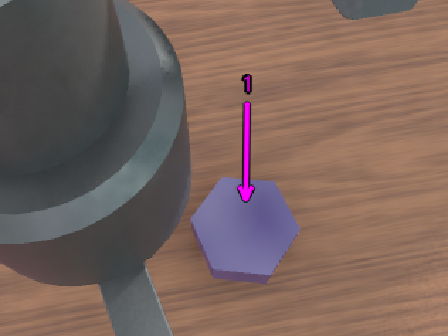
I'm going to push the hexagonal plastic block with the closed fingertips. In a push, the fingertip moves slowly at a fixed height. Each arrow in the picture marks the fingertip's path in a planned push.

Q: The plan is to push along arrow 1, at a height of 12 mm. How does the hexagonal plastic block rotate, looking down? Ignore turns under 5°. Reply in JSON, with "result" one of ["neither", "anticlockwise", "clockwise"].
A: {"result": "neither"}
